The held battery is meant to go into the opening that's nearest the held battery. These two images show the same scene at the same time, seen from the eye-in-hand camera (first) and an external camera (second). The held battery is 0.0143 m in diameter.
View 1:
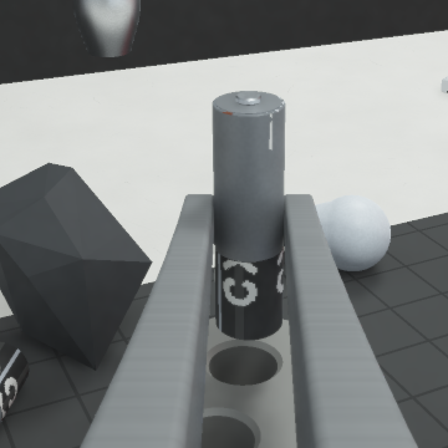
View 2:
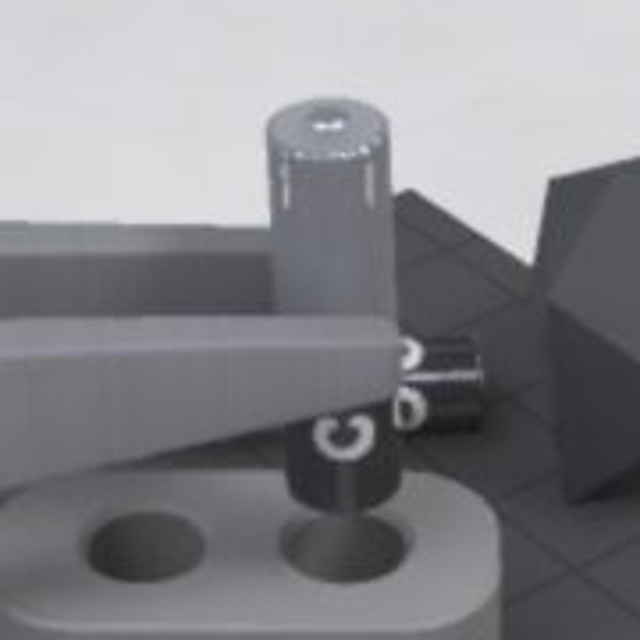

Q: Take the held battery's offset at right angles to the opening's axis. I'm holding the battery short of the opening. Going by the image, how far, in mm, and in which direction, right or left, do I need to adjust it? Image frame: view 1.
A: 1.3 mm, left

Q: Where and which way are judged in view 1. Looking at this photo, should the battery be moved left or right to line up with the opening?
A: It should be moved left.
